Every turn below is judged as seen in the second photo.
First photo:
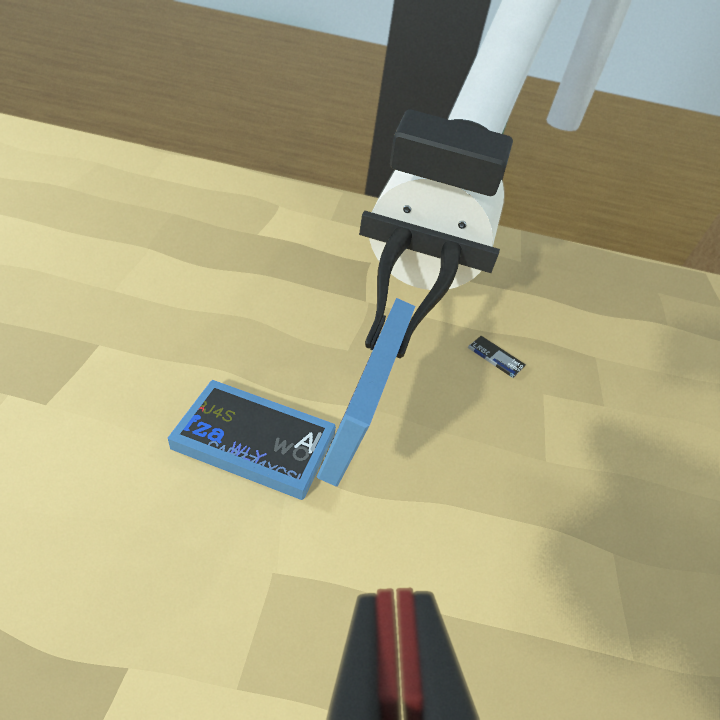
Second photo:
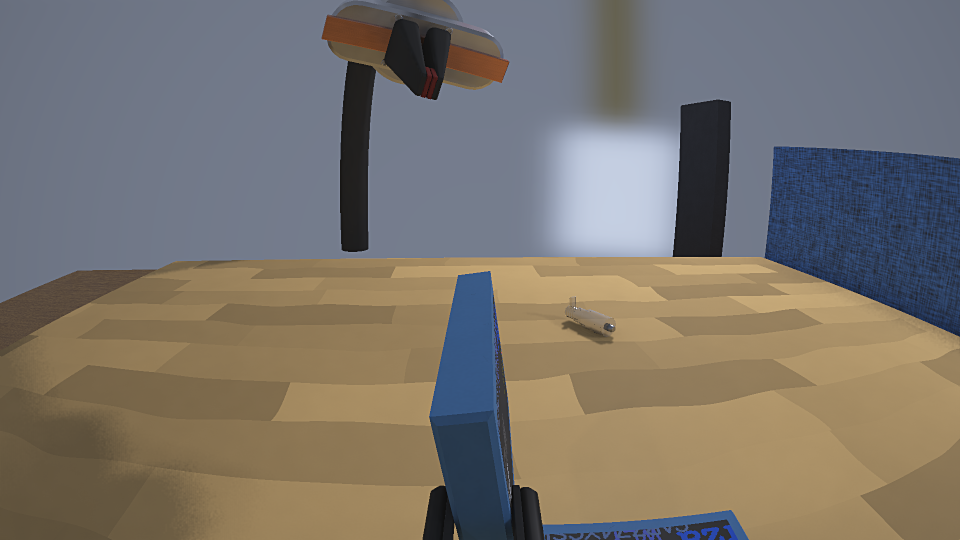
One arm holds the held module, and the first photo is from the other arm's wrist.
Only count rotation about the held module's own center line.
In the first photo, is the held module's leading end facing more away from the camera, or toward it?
toward
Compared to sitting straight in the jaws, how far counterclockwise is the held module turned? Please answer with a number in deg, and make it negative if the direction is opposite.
+8.7
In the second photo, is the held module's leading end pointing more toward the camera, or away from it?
away
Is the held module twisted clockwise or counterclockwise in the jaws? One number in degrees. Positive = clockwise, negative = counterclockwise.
-8.7
